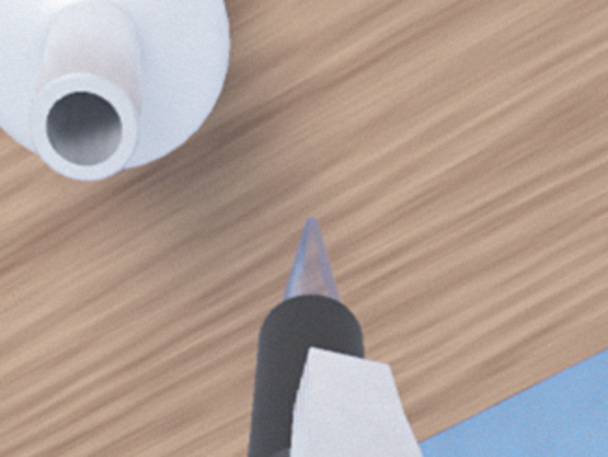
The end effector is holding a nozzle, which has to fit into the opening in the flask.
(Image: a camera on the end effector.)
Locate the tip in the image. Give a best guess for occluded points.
(312,223)

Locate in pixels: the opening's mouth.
(84,129)

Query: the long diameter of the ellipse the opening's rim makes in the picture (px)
79 px

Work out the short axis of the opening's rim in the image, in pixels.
73 px

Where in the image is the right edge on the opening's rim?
(122,126)

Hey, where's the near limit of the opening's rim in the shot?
(78,91)

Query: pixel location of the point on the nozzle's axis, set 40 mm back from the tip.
(311,331)

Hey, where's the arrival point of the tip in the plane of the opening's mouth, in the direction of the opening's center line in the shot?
(310,216)

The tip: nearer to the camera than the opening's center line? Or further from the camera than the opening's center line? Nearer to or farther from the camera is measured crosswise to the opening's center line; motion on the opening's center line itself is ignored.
further

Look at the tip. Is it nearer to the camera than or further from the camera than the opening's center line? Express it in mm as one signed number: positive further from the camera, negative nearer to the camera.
17

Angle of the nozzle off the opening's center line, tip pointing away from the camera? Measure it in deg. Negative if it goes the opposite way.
2.9

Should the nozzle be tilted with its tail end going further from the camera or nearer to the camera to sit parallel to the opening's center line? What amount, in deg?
further, 2.9°
